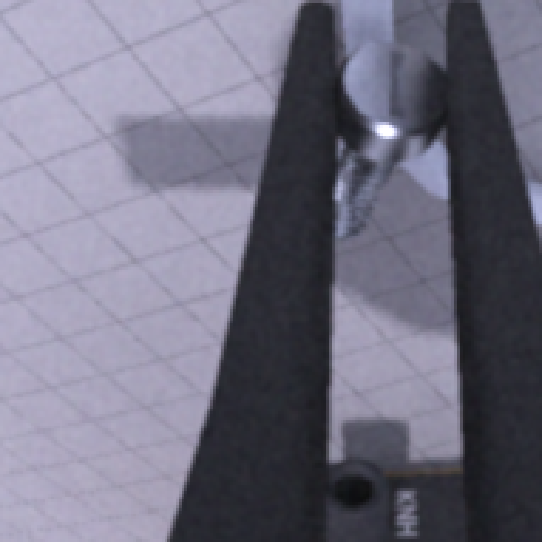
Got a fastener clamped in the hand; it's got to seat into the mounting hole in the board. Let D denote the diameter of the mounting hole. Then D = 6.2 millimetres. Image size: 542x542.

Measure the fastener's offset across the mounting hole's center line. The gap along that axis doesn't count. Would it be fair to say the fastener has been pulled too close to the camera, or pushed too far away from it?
pushed
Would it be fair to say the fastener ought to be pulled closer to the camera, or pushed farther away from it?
pulled
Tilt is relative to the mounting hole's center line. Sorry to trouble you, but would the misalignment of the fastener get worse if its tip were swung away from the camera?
Yes
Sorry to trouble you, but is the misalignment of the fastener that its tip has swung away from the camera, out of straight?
Yes
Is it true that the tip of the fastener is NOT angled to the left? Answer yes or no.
no
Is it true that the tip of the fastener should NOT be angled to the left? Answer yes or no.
yes
